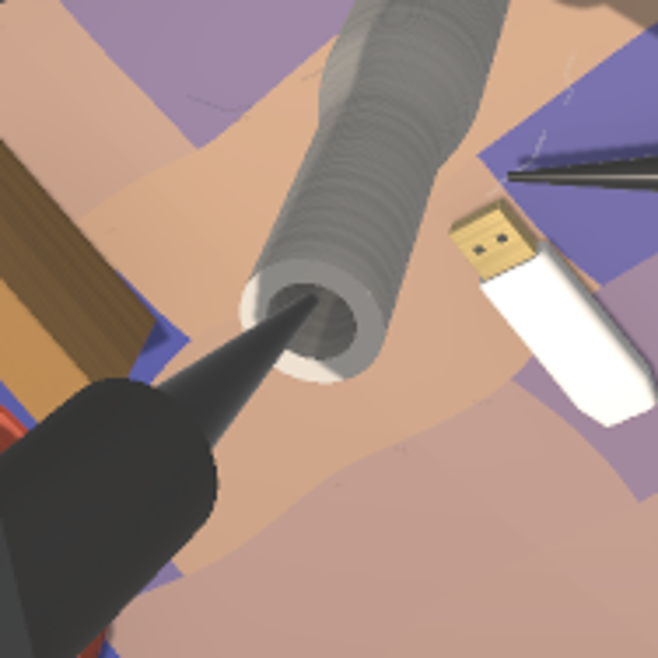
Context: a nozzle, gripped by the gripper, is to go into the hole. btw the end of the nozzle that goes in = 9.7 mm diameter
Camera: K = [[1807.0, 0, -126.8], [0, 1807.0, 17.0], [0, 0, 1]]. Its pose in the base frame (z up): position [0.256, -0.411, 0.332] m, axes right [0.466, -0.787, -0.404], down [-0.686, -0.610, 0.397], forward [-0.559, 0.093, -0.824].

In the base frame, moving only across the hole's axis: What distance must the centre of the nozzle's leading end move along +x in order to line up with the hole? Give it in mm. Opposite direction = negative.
-7.4
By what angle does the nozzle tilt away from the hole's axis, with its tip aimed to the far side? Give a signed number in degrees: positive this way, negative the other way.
6
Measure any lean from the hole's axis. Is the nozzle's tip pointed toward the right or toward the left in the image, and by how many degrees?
Toward the right, 13°
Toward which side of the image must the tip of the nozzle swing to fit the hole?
Left
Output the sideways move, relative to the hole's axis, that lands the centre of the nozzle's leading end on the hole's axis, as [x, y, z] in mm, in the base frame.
[-7.4, -3.5, 0.0]
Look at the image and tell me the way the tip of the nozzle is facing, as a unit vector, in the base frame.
[-0.02, -0.24, -0.97]
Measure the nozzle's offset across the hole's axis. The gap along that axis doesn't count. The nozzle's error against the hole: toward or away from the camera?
Toward
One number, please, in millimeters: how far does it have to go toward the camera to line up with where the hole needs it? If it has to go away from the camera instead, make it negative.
-8.1 mm
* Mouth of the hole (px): (311, 321)
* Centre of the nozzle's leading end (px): (310, 301)
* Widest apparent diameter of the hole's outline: 93 px
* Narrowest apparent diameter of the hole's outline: 73 px
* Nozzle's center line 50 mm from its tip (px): (102, 492)
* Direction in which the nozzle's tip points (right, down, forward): [0.57, -0.22, 0.79]
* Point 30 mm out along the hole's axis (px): (252, 475)
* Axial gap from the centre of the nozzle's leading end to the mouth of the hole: 8.0 mm
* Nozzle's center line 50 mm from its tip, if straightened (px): (196, 594)
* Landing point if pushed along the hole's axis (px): (324, 265)
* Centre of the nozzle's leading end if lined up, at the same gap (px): (296, 358)
